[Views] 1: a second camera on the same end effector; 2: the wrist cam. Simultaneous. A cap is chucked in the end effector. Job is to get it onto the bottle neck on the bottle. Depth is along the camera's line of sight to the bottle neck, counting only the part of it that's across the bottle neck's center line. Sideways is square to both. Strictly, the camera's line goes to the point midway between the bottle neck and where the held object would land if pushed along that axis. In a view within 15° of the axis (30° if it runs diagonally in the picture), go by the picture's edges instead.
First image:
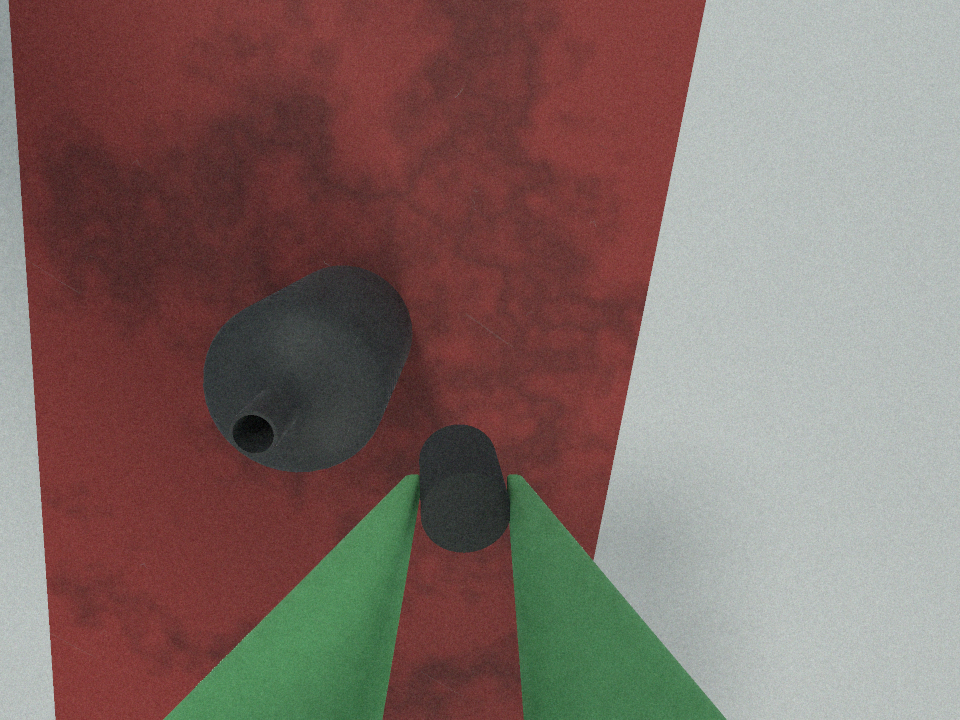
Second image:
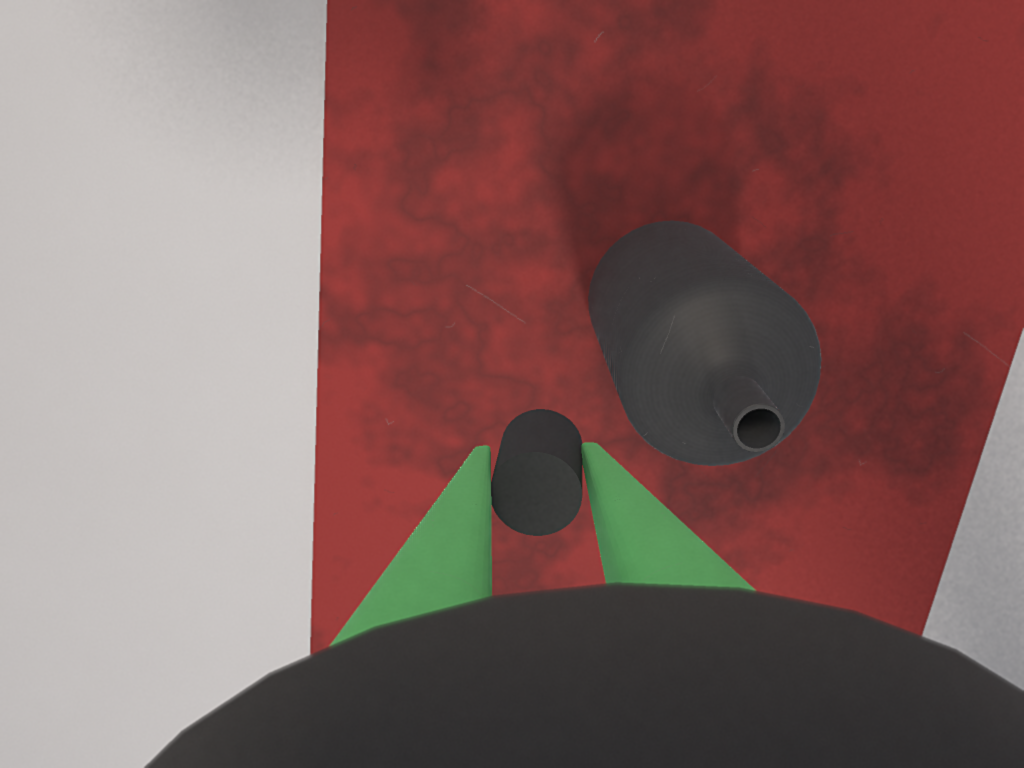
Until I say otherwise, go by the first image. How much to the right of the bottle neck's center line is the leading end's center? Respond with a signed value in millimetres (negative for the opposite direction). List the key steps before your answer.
Leading end at (457, 459), bottle neck at (253, 434)
Gap along the axis ≈ 9.0 mm
Pushed straight on, it lands at (459, 441)
Its miss has a component of 188.5 px to the right
Scale that way ≈ 4.69 px/mm
Offset = 188.5 / 4.69 = 40.2 mm
=> 40.2
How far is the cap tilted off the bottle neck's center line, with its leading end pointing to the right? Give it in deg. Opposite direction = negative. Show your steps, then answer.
Leading end at (457, 459)
20 mm back along its center line: (466, 511)
If it were straight, that would be at (453, 508)
The difference has a component of 12.8 px to the right
At about 5.73 px/mm, that's 12.8 / 5.73 = 2.2 mm
Its tail end leans asin(2.2 / 20) = 6° that way, so its leading end points to the left
=> -6
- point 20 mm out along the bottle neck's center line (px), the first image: (215, 475)
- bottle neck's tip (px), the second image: (758, 428)
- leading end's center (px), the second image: (541, 446)
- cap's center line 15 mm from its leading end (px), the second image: (537, 480)
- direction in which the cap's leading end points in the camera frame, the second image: [0.08, -0.32, 0.94]
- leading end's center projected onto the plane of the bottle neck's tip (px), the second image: (539, 427)
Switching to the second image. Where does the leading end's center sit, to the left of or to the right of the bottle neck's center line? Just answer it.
left
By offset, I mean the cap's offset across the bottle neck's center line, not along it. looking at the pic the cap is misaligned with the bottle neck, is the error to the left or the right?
to the left
